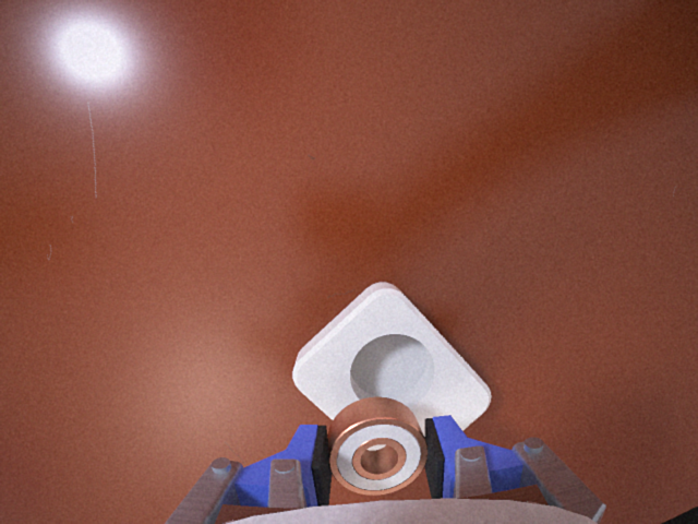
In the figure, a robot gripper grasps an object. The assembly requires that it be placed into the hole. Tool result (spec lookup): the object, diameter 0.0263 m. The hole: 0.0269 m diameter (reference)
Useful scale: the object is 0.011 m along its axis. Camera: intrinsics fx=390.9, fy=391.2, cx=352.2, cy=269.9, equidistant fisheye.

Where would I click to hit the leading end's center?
(373, 436)
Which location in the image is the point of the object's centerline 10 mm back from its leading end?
(378, 456)
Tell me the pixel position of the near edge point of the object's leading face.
(363, 398)
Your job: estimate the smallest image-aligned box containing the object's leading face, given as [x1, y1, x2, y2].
[328, 396, 418, 471]
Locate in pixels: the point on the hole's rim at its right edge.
(434, 363)
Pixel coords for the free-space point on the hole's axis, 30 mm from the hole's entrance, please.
(409, 421)
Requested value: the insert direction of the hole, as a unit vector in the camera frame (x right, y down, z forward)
[-0.04, -0.13, 0.99]
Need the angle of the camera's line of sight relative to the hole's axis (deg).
24 deg
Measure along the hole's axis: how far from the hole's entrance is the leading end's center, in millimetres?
15.5 mm
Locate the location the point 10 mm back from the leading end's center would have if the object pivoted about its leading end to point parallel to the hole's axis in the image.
(377, 455)
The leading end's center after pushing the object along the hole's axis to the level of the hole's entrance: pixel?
(369, 411)
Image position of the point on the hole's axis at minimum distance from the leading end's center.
(400, 396)
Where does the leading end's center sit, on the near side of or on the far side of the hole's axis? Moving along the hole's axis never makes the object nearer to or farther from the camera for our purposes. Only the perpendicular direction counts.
far side
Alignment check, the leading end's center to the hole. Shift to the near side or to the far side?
near side
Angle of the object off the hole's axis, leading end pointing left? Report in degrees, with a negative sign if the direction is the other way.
2
